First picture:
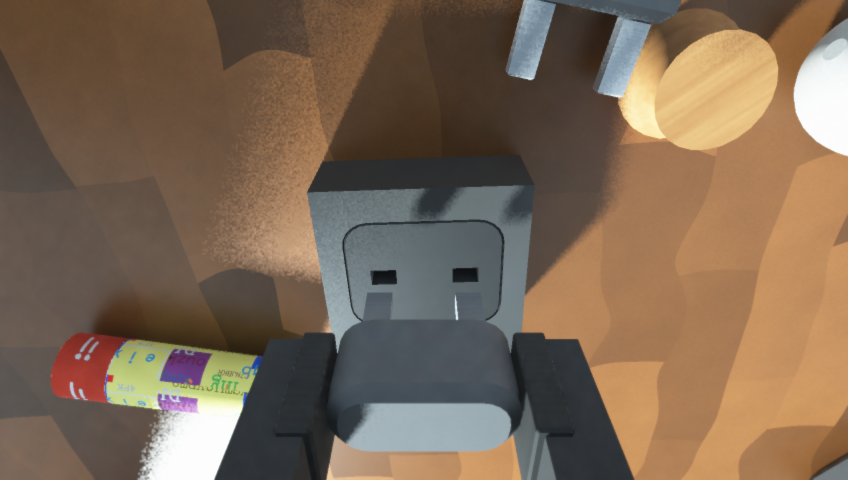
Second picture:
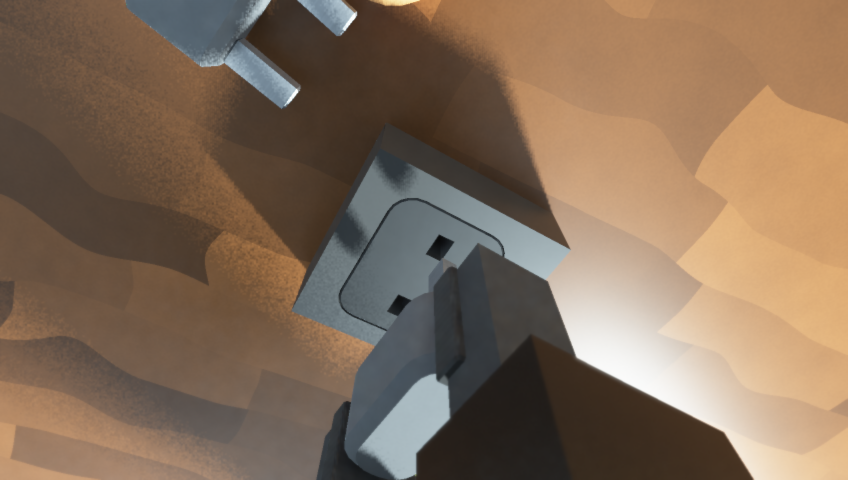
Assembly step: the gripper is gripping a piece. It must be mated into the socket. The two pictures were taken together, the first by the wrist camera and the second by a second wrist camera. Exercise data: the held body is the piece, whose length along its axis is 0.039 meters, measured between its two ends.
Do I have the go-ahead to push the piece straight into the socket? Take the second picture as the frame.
Not yet. Turn the piece 2° counterclockwise, as seen from its back end. Then slide it straight in.
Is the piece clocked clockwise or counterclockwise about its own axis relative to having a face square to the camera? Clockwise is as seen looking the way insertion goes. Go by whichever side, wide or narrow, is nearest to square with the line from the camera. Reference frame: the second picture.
Clockwise
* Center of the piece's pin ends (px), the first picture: (423, 297)
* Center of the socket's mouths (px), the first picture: (424, 276)
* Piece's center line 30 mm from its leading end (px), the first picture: (423, 390)
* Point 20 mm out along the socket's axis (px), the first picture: (424, 325)
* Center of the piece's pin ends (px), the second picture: (418, 300)
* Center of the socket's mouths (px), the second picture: (419, 278)
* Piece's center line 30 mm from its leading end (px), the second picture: (417, 392)
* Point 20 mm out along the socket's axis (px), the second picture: (418, 327)
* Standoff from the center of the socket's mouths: 0.9 cm
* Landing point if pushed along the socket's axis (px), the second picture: (419, 278)
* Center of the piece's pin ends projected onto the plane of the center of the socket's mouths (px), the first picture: (423, 276)
